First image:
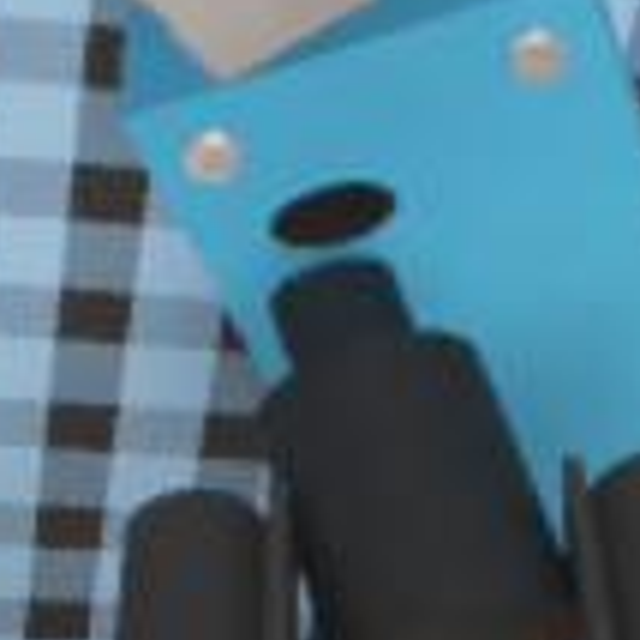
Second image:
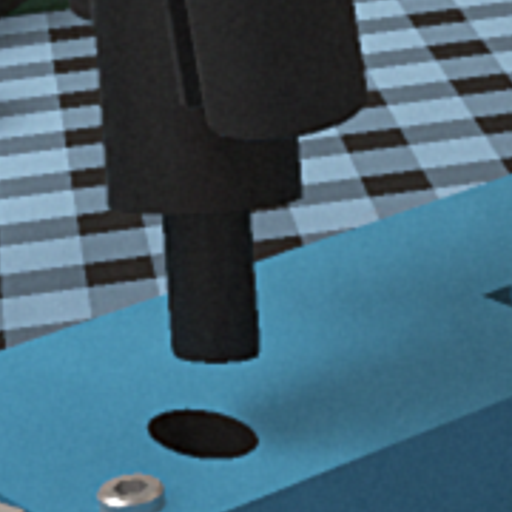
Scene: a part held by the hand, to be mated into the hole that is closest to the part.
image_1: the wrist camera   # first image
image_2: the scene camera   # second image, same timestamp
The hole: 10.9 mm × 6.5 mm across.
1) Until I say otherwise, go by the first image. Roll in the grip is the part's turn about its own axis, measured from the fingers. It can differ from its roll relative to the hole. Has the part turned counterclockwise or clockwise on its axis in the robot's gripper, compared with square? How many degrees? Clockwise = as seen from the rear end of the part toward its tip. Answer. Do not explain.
1 degree clockwise
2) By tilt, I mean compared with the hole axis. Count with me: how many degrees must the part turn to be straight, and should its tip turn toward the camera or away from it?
6 degrees, away from the camera.
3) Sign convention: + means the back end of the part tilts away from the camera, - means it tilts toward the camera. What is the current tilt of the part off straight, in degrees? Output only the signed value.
+6
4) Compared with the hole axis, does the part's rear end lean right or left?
Right
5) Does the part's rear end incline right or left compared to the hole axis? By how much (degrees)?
13 degrees right
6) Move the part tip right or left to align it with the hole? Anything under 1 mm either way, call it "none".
none
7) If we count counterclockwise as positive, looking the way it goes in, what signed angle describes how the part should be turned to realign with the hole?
15°
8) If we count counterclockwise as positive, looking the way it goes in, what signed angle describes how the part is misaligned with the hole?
-15°
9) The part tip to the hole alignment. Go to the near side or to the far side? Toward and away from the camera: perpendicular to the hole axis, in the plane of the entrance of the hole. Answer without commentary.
Near side
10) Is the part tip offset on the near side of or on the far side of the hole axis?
Far side
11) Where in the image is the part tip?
(330, 283)
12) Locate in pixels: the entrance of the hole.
(333, 215)
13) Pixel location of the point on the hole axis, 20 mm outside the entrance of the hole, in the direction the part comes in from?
(345, 405)
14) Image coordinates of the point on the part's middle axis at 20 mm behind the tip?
(405, 493)
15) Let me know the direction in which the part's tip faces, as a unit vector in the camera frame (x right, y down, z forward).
[-0.29, -0.65, 0.70]
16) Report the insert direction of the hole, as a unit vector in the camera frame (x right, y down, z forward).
[-0.07, -0.60, 0.80]
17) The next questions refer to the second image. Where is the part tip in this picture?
(216, 354)
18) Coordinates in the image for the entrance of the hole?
(202, 433)
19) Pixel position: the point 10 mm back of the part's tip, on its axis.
(206, 215)
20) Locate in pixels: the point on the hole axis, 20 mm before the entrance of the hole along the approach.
(172, 172)
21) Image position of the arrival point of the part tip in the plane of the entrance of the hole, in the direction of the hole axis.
(224, 432)
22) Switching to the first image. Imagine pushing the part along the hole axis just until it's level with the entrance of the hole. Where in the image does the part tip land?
(326, 230)
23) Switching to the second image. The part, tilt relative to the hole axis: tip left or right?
Left
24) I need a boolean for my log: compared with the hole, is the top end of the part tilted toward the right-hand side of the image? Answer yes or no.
yes
